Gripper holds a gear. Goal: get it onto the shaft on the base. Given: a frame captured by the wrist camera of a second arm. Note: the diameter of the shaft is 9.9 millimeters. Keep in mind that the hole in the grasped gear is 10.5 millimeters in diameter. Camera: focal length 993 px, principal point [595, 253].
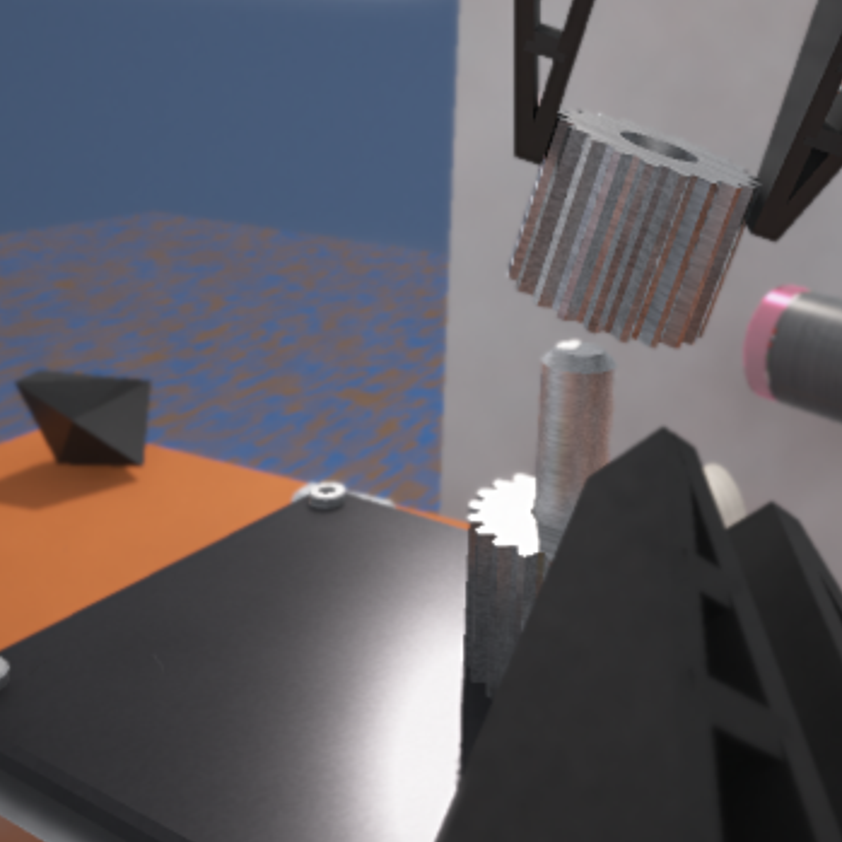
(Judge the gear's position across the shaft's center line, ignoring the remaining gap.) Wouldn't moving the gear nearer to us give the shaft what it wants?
Yes
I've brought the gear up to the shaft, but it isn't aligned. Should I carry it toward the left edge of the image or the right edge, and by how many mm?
The left edge, 2.8 mm
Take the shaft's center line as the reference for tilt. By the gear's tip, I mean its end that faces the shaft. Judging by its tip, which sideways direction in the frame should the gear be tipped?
Right
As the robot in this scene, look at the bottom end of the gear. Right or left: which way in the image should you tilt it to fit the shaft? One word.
right
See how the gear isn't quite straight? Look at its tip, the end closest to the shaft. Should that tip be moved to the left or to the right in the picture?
Right
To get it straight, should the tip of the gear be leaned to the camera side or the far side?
Lean it 6° to the camera side.
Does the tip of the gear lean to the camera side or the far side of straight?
It leans to the far side, by 6°.
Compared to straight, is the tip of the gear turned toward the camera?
No
